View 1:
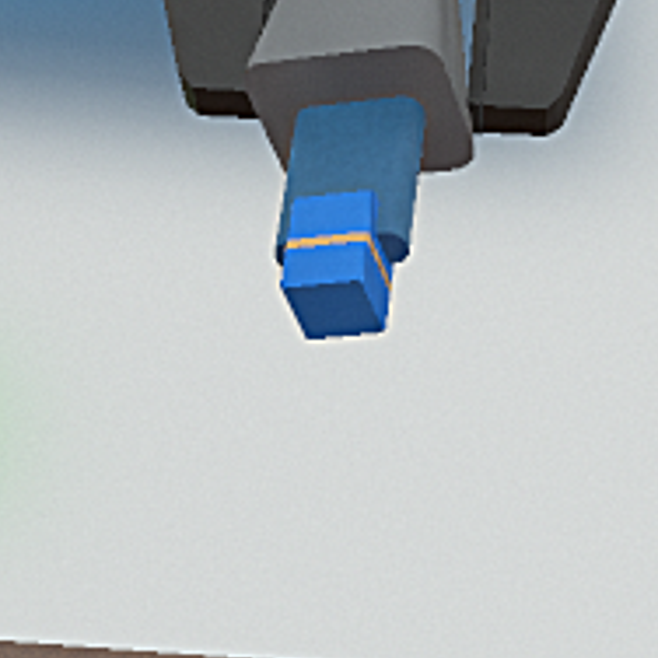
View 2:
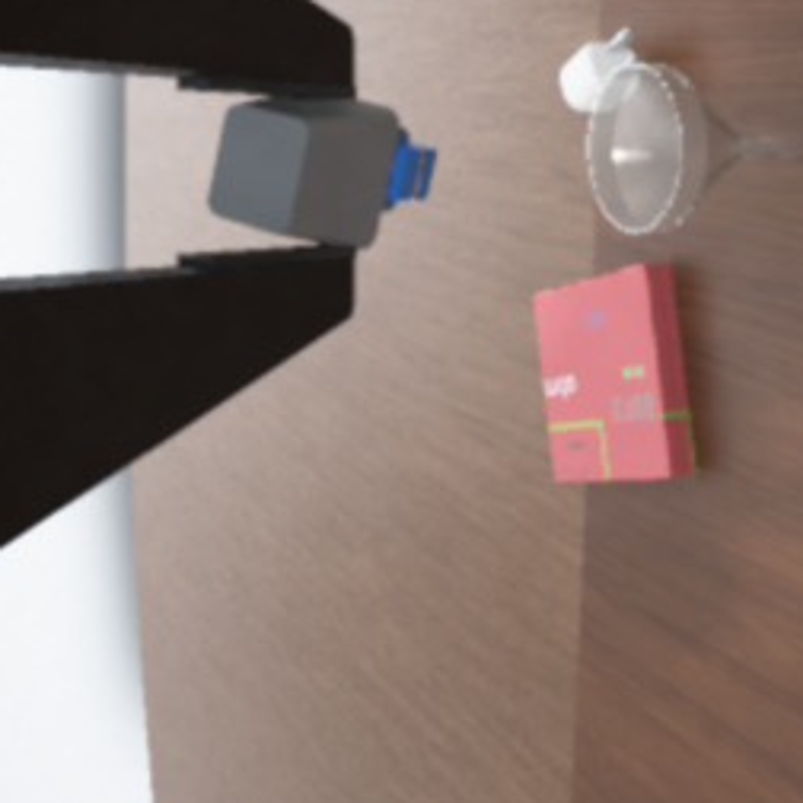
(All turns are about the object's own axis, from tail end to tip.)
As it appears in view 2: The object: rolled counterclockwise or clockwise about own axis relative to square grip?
Clockwise

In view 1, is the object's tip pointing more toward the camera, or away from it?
Toward

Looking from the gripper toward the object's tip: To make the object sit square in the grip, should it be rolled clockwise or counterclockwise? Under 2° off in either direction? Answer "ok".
Counterclockwise
